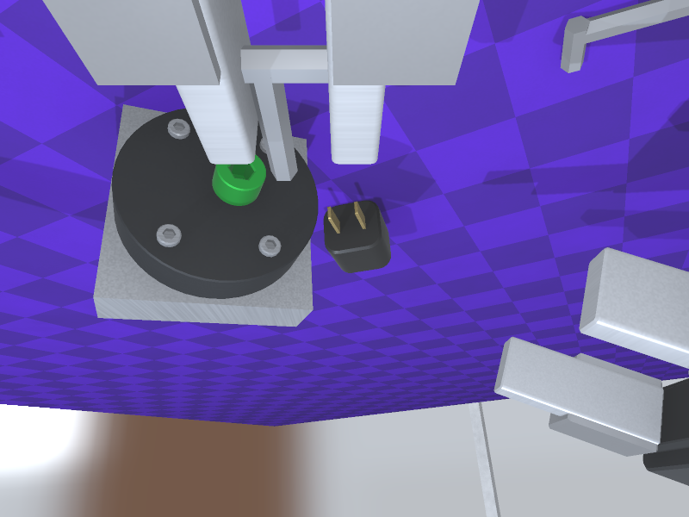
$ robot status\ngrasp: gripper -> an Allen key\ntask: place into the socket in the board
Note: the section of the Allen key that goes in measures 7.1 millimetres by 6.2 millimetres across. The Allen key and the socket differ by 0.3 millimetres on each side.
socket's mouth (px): (241,168)
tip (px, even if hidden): (284,171)
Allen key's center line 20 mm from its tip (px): (274,123)
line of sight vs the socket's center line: 35.5 degrees
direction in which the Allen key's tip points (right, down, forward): [0.00, 0.39, 0.92]
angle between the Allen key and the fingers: 0.0 degrees
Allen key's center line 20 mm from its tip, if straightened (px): (306,124)
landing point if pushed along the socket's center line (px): (268,205)
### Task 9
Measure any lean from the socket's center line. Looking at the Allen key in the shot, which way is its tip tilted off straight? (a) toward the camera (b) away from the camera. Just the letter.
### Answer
b
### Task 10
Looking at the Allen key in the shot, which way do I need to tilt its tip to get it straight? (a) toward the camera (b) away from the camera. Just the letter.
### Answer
a
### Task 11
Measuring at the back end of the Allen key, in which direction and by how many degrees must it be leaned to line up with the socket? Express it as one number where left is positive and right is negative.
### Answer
-20.2°
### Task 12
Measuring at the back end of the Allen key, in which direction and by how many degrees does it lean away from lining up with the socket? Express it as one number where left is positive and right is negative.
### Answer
+20.2°
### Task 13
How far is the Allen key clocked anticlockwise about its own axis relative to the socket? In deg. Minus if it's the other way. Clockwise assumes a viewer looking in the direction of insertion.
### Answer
-3.5
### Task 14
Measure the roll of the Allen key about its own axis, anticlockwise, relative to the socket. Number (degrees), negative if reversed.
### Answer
-3.5
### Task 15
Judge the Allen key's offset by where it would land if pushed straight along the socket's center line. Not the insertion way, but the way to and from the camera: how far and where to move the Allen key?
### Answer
8.6 mm farther from the camera
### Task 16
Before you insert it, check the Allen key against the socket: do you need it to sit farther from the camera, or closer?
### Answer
Farther
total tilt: 21.4 degrees
